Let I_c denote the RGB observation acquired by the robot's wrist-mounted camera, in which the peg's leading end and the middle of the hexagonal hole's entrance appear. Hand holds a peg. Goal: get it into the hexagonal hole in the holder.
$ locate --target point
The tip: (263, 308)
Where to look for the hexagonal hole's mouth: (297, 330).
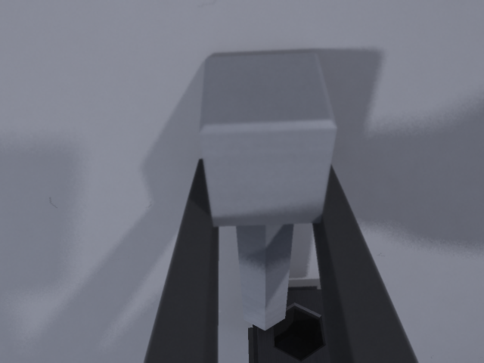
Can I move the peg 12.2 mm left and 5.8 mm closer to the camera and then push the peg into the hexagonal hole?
No. That move goes the wrong way. Move the peg 12.2 mm right and 5.8 mm closer to the camera. Then slide it straight in.
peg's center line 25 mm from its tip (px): (263, 272)
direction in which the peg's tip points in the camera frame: [0.04, 0.67, 0.74]
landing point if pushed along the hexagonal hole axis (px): (263, 312)
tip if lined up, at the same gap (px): (298, 326)
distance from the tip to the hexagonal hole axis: 13.5 mm
